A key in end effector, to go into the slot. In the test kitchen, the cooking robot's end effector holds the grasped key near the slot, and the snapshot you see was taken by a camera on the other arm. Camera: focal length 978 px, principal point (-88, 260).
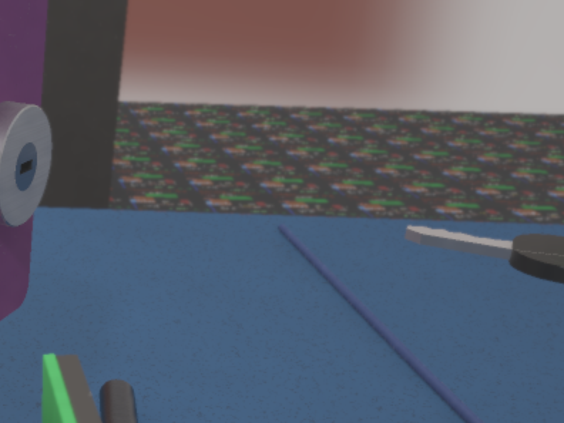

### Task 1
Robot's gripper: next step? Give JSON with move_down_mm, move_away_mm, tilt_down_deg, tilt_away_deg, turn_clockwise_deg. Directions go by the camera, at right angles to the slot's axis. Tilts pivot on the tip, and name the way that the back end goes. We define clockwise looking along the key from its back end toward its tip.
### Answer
{"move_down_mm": 0.0, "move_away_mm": 0.0, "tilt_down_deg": 0, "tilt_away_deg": 0, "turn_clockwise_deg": 0}
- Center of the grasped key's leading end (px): (406, 232)
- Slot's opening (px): (26, 166)
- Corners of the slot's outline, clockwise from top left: (20, 164), (32, 158), (31, 169), (19, 174)
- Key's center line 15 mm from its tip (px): (490, 246)
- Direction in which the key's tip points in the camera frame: [-0.85, -0.20, 0.49]
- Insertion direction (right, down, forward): [-0.84, -0.20, 0.50]
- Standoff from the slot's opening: 8.50 cm
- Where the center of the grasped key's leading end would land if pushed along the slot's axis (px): (26, 166)
